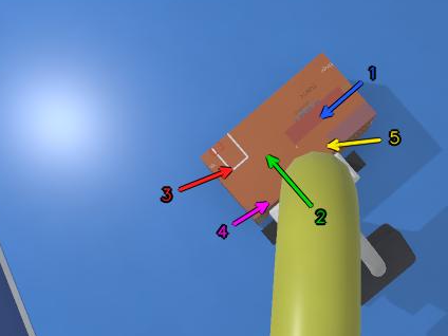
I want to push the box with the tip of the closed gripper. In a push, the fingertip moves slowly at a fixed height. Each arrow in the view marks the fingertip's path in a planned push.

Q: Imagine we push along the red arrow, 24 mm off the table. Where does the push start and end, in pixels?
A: From [180, 189] to [230, 169]

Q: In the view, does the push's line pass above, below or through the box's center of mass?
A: Through it

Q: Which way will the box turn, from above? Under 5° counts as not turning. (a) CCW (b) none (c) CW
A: b
